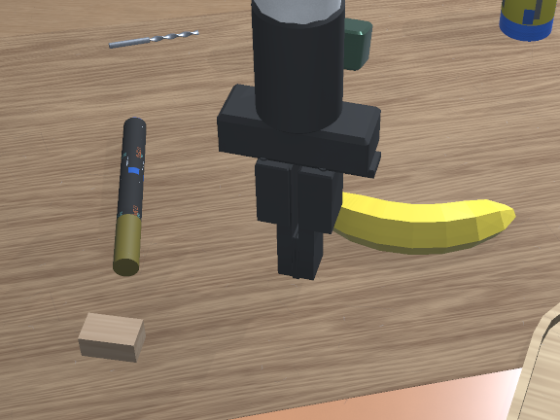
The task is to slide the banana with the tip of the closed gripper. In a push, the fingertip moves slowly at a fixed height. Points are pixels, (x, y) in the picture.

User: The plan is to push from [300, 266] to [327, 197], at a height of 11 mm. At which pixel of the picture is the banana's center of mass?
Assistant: [412, 223]

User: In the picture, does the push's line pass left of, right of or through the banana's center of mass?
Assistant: Left of it

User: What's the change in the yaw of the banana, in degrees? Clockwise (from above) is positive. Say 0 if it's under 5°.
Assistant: 28
